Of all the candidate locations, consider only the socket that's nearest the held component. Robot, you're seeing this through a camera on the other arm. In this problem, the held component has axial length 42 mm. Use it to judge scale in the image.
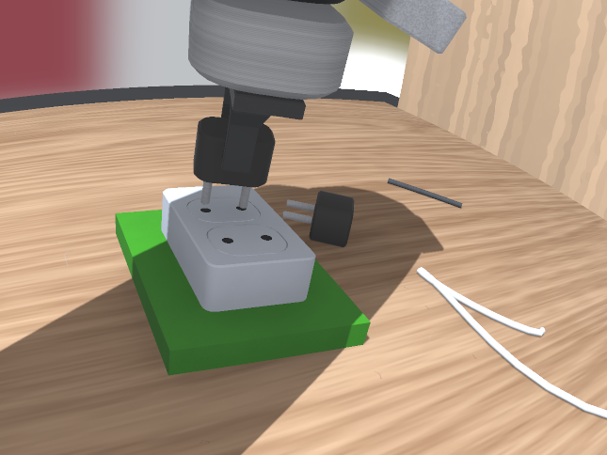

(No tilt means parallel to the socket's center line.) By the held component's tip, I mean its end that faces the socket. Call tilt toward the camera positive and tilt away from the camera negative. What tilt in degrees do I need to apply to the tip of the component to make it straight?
+9°

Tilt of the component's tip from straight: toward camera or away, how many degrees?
Away, 9°

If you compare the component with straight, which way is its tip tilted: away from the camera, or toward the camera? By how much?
Away from the camera, 9 degrees

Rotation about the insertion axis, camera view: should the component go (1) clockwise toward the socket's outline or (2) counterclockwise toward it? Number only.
2

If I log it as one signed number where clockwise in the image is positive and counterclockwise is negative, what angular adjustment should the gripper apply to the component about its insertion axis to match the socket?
-16°

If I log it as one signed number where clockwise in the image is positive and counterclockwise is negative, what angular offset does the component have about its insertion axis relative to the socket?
16°

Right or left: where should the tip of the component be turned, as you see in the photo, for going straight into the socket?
right

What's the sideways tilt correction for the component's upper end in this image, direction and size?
Left, 3°

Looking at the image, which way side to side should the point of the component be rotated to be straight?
Right
